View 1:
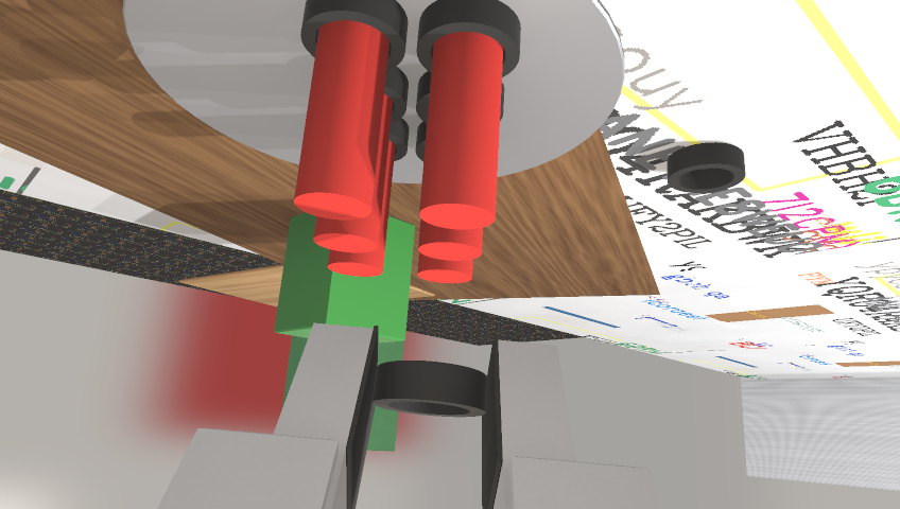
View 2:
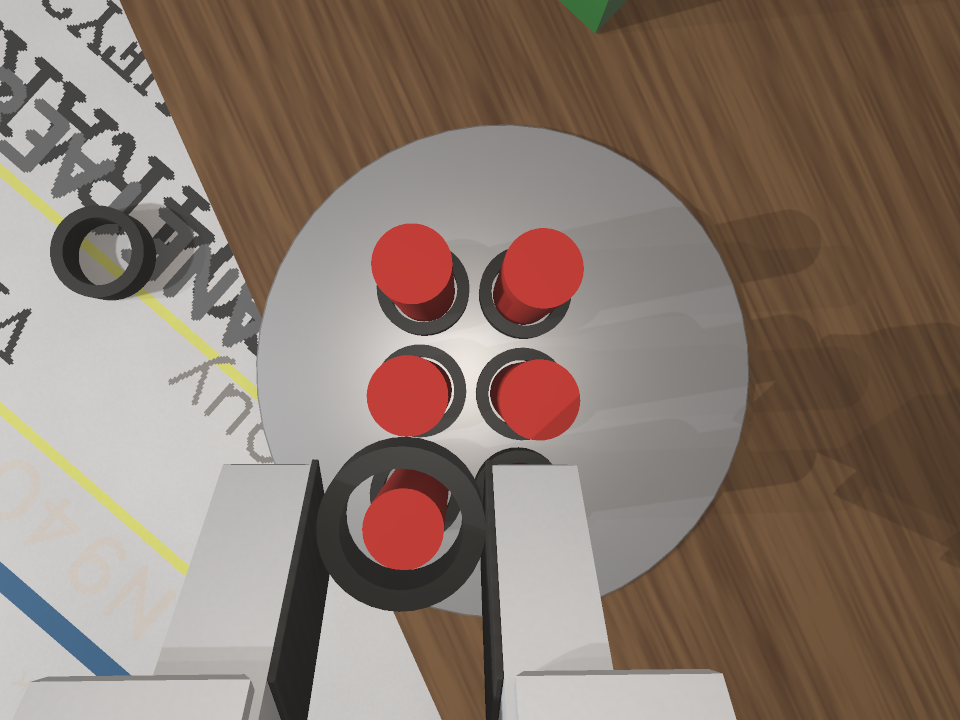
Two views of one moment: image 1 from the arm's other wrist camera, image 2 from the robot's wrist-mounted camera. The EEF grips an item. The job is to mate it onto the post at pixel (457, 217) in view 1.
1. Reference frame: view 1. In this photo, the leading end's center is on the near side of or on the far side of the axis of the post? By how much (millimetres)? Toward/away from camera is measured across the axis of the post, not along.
9.4 mm to the far side

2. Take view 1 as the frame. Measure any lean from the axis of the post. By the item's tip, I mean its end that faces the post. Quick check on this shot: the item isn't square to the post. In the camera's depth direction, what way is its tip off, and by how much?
Away from the camera, 5°

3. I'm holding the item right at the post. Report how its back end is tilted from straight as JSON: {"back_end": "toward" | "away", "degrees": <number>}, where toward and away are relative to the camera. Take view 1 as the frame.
{"back_end": "toward", "degrees": 5}
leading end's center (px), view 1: [432, 372]
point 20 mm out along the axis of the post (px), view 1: [450, 310]
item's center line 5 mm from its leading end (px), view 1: [429, 396]
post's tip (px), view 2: [403, 529]
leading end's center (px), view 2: [404, 513]
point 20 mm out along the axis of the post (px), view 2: [392, 556]
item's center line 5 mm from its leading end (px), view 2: [402, 524]
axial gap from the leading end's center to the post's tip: 31.6 mm
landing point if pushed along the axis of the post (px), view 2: [418, 480]
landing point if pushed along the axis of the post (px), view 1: [442, 230]
